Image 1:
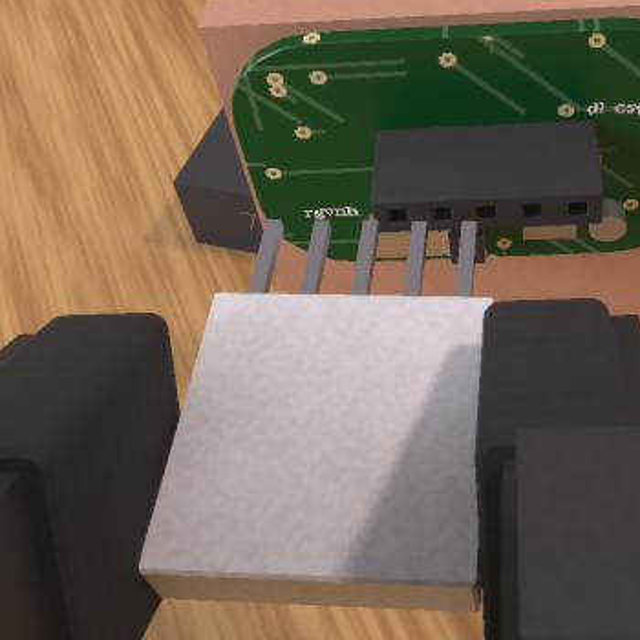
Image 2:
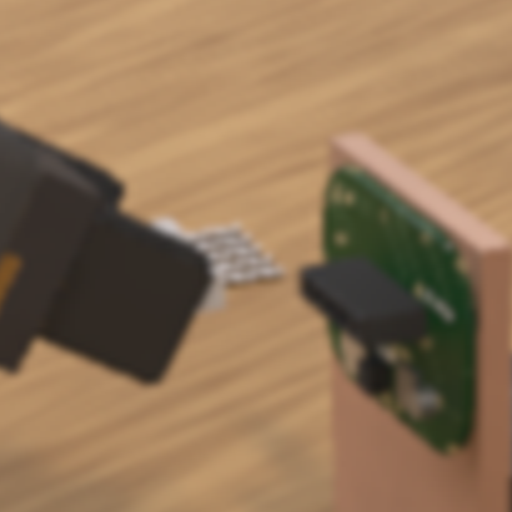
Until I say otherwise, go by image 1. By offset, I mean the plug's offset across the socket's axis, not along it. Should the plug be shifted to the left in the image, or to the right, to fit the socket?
It should be shifted to the right.
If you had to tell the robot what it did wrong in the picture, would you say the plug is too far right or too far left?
I'd say it's too far left.
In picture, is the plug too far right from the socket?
No
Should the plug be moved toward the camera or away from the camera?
away from the camera
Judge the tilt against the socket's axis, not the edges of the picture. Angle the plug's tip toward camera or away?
away
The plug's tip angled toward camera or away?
toward
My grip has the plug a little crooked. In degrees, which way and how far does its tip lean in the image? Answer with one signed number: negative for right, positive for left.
-3°
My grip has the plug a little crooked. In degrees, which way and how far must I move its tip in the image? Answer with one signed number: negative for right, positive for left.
3°
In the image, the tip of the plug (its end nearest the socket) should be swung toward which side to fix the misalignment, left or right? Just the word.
left
